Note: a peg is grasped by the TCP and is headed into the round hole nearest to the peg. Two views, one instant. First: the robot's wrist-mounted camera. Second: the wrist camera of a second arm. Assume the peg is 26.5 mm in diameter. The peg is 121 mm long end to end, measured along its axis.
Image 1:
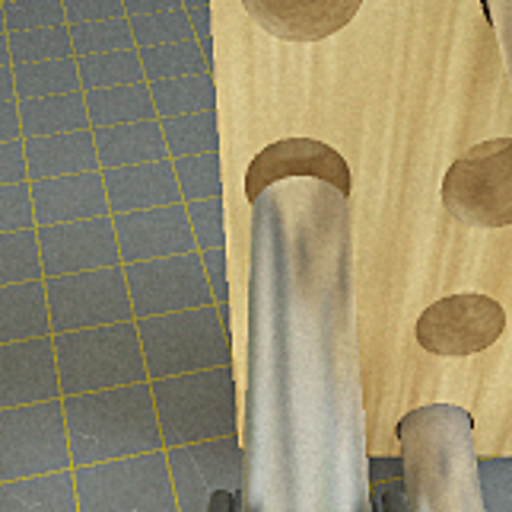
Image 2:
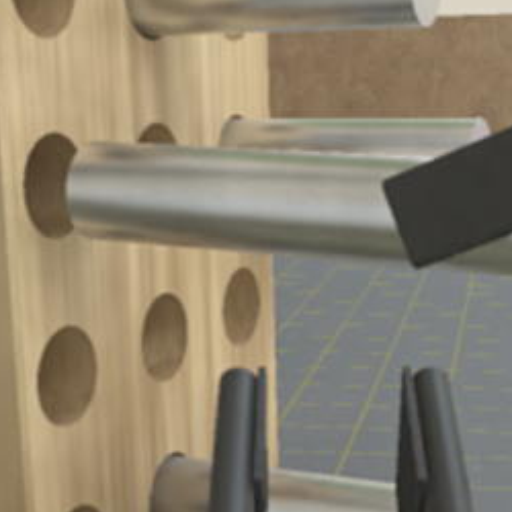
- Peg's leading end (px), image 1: [300, 217]
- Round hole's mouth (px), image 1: [297, 185]
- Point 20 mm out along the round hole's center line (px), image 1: [298, 234]
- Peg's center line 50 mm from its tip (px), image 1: [303, 364]
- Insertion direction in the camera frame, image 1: [0.00, -0.82, 0.57]
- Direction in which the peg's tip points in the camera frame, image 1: [0.00, -0.84, 0.54]
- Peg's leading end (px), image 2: [94, 190]
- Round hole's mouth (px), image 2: [55, 186]
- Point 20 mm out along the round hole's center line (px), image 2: [117, 187]
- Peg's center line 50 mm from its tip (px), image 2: [260, 201]
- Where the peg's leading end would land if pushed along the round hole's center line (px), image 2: [57, 189]
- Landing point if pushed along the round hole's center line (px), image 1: [299, 188]

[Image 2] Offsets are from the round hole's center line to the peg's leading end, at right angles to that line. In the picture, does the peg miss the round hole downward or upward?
It misses downward in the picture.

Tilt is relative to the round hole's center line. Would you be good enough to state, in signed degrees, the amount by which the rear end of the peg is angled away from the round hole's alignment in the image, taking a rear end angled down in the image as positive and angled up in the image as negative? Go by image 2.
+2°

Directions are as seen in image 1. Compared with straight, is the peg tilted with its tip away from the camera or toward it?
It's tilted with its tip toward the camera.
